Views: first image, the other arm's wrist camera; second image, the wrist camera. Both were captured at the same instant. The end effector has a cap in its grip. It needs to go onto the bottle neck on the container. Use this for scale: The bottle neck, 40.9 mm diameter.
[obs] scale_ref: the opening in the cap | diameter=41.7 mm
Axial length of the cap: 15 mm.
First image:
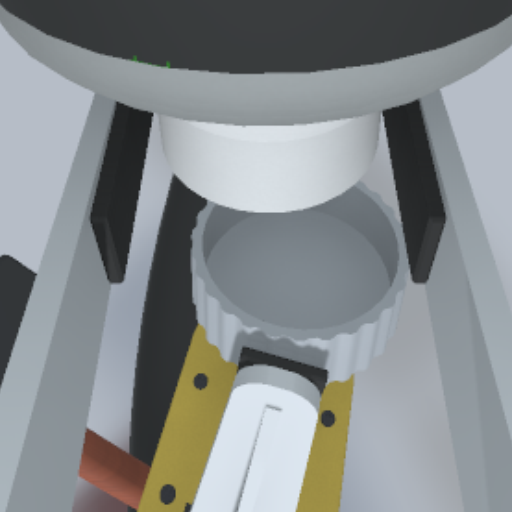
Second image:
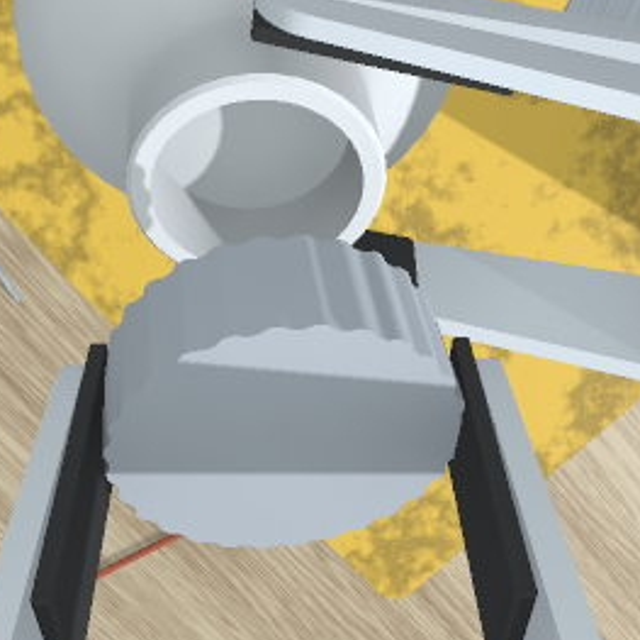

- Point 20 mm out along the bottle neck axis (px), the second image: (265,283)
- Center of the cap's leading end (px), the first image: (300,239)
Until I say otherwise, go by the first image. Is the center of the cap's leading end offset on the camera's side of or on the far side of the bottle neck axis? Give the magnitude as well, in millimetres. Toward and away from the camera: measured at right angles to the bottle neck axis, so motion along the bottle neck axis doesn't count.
Camera's side, 2 mm
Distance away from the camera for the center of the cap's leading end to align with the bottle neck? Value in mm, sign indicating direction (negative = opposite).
2
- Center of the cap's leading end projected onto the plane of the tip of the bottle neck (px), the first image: (302,136)
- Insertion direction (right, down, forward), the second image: [-0.07, -0.75, 0.66]
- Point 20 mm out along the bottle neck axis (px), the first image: (271,202)
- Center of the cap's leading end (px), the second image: (273,364)
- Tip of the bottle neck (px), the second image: (257,192)
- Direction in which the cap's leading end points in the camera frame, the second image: [-0.12, -0.72, 0.68]
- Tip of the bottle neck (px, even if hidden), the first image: (270,130)
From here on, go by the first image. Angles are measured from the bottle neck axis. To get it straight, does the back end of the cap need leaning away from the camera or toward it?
Away from the camera
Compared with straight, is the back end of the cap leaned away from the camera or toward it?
Toward the camera
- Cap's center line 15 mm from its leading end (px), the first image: (296,285)
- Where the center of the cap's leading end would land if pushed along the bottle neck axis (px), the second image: (260,223)
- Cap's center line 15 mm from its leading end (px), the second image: (287,450)
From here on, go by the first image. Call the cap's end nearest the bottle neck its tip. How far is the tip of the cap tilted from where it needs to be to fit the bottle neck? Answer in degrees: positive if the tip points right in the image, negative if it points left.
+3°
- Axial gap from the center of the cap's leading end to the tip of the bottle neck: 30 mm
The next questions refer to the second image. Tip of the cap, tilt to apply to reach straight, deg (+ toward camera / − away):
2°
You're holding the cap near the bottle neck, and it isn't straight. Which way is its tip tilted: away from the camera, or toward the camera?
away
